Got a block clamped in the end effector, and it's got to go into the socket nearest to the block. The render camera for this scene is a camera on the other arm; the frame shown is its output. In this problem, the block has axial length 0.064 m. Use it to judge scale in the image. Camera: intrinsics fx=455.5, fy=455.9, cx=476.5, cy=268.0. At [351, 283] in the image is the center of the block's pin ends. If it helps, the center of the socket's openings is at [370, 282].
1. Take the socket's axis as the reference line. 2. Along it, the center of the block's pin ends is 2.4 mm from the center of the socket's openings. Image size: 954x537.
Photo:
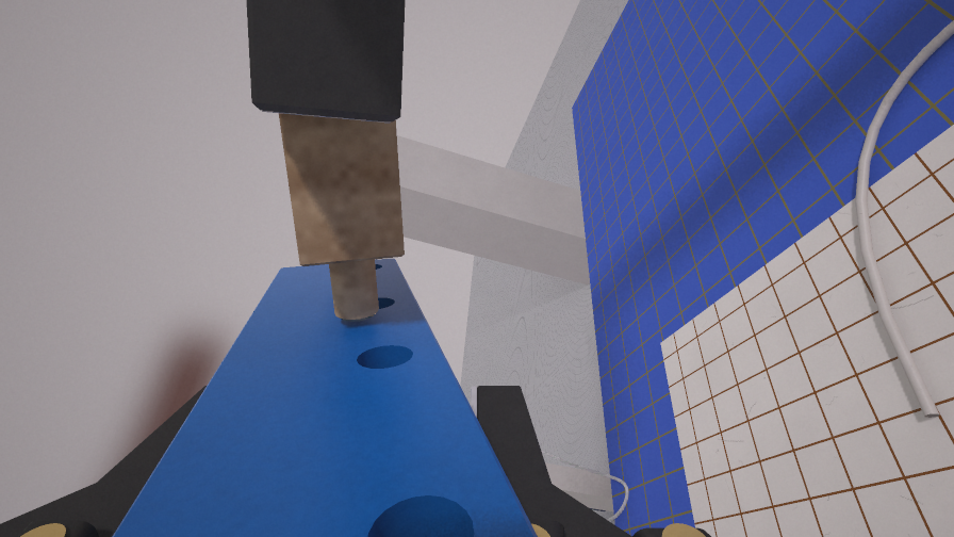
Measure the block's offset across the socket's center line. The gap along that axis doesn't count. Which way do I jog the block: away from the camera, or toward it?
away
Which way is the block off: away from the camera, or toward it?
toward
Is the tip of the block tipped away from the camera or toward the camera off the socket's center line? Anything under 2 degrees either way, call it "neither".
away
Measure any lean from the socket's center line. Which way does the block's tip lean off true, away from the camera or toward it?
Away
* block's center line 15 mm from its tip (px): [343, 203]
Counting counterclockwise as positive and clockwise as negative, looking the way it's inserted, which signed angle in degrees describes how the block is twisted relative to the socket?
2°
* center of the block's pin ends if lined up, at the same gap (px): [369, 271]
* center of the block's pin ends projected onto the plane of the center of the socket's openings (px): [352, 295]
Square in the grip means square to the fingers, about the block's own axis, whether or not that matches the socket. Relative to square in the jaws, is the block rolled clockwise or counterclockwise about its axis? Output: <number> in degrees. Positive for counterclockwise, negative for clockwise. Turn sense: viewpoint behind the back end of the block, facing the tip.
0
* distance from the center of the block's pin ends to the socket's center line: 9 mm
